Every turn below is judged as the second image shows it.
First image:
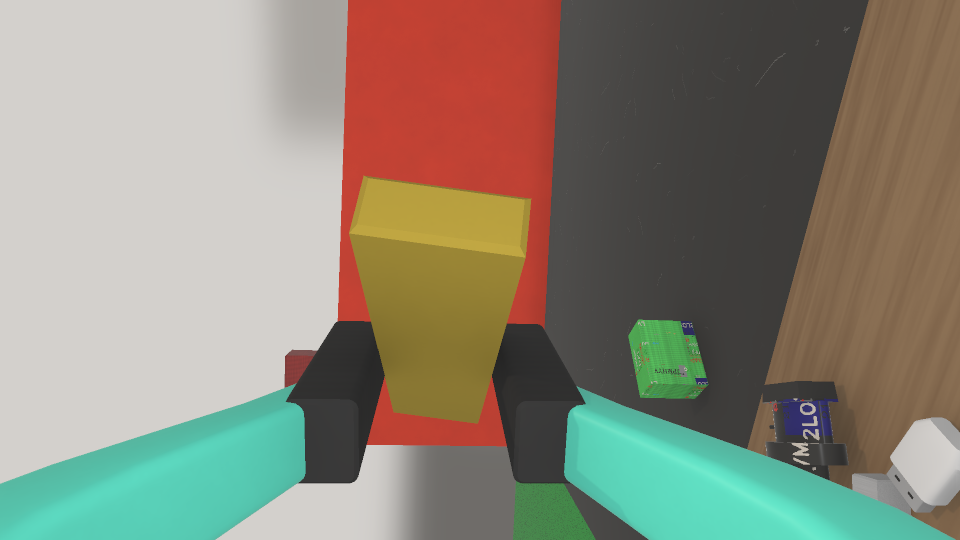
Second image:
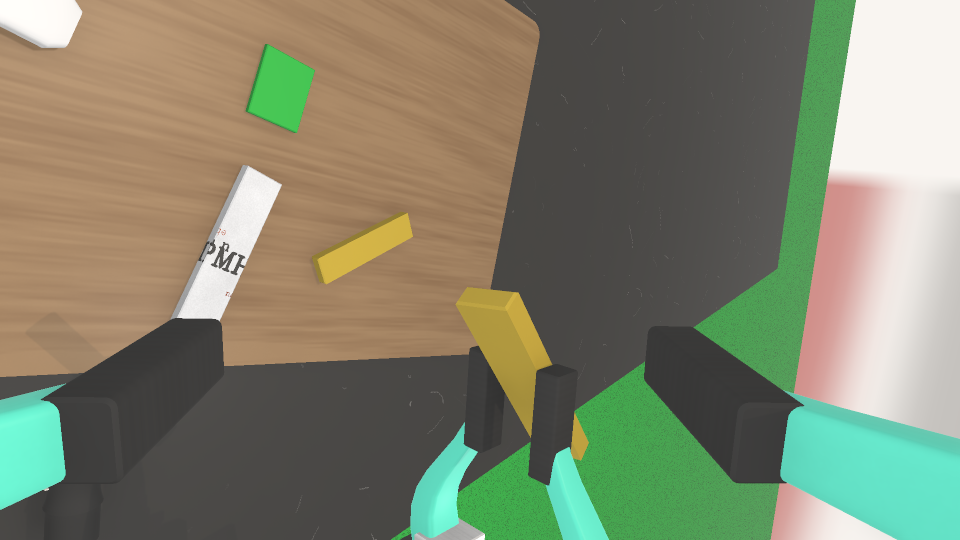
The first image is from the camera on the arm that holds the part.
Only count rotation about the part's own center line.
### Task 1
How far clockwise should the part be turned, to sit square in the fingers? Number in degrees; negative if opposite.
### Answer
7.3

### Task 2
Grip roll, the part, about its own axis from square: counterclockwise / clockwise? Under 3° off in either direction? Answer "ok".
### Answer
Counterclockwise

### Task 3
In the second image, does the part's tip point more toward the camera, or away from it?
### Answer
Toward
